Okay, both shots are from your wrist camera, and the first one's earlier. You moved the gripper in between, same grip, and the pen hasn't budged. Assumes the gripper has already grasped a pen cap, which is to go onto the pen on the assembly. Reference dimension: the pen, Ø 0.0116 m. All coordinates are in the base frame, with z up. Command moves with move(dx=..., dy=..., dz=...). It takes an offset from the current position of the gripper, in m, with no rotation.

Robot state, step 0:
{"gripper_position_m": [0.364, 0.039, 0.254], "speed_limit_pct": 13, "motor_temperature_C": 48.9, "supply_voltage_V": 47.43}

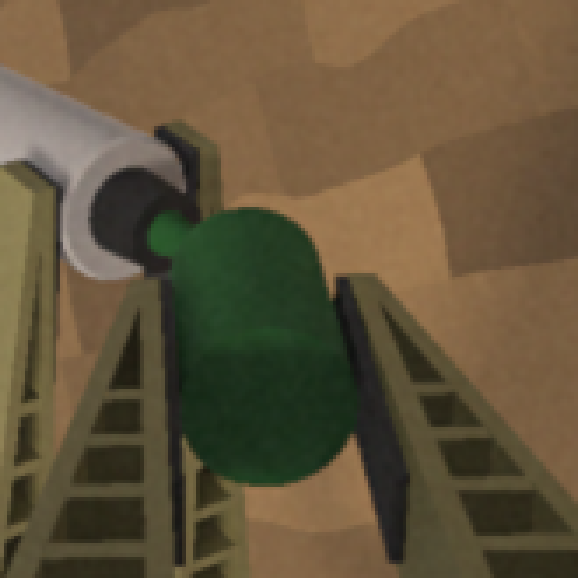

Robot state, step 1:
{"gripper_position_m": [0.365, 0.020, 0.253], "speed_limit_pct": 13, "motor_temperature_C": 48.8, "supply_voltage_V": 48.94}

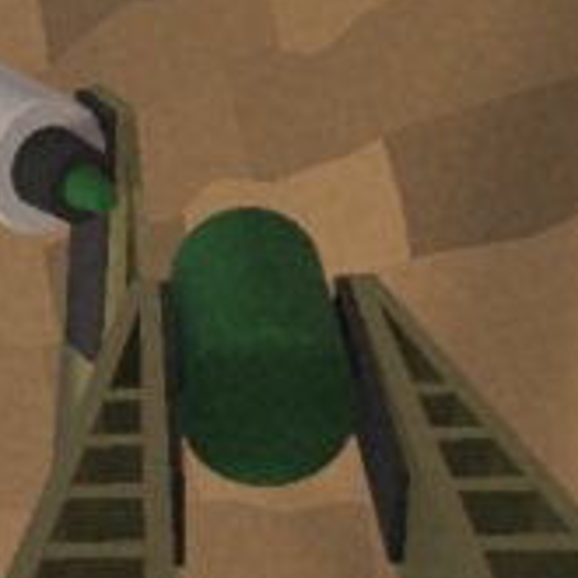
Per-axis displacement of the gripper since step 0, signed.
[0.001, -0.019, -0.001]
